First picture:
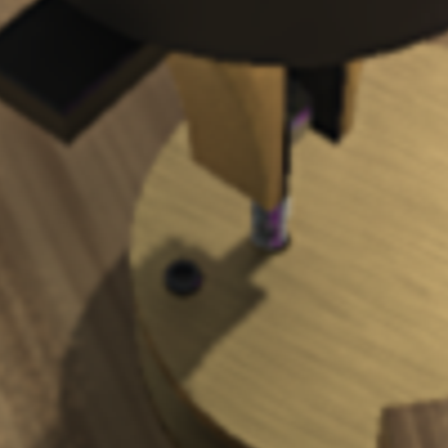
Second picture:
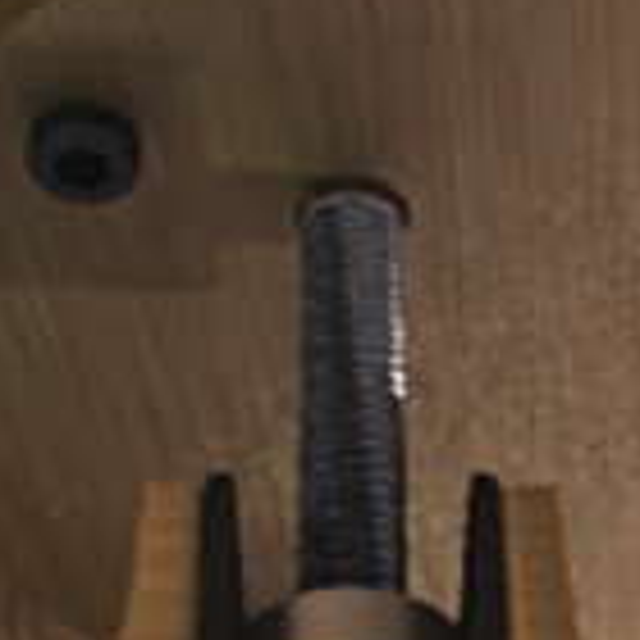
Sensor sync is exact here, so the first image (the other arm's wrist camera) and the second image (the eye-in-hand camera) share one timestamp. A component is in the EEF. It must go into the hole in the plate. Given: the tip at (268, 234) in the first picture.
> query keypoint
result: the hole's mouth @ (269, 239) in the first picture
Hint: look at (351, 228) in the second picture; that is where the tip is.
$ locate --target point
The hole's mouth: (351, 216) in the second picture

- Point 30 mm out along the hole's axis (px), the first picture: (273, 119)
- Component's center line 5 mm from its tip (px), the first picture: (268, 215)
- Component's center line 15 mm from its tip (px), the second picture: (351, 436)
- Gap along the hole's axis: 1.1 mm
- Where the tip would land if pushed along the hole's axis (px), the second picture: (351, 213)
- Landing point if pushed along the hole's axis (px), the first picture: (268, 238)
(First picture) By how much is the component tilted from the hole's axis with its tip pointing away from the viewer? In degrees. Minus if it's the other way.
0
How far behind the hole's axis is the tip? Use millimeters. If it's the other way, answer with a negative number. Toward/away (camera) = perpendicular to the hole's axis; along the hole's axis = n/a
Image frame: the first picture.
0.2
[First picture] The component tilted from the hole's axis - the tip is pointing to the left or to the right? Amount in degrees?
0°
